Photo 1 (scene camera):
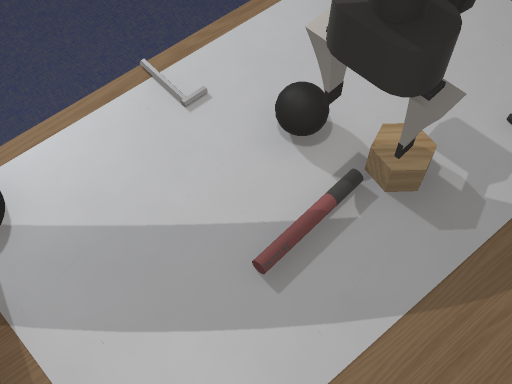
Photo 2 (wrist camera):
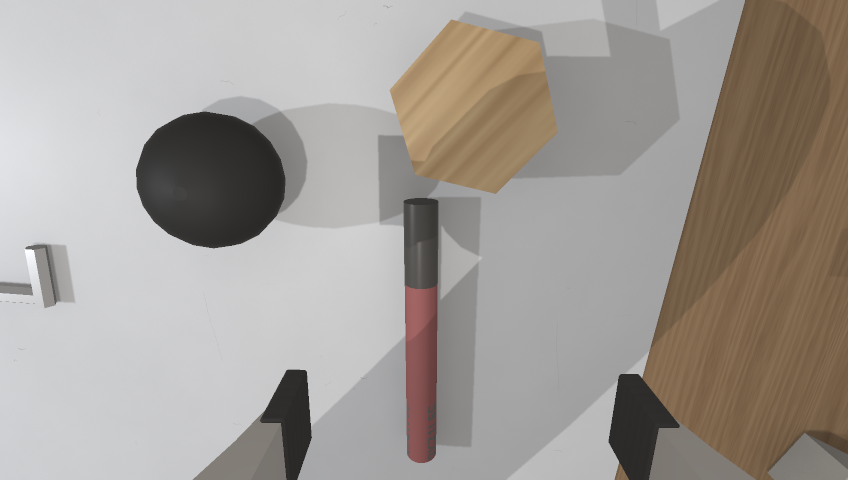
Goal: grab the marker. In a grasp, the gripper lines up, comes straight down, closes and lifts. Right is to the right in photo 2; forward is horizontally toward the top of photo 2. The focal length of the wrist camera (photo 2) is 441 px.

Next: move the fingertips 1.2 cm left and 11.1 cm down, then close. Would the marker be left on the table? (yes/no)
no

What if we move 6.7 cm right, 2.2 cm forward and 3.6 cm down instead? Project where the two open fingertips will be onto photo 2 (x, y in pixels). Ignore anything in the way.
(560, 265) and (798, 267)

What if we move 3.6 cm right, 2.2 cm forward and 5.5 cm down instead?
(450, 244) and (660, 247)

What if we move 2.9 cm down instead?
(334, 342) and (573, 345)

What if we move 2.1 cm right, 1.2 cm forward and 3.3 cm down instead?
(404, 299) and (642, 302)

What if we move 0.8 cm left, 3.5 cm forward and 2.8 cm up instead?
(197, 325) and (663, 331)
